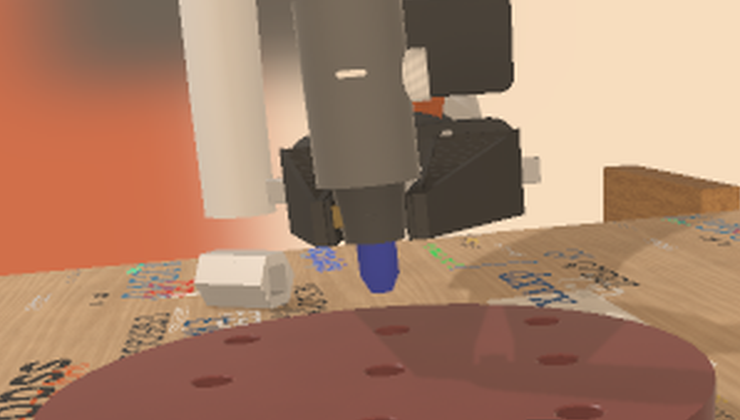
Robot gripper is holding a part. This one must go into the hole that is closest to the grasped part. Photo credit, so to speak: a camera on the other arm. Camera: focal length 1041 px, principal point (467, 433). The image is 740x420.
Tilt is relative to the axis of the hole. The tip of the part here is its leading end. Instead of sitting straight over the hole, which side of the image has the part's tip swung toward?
Right
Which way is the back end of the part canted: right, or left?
It's canted left.
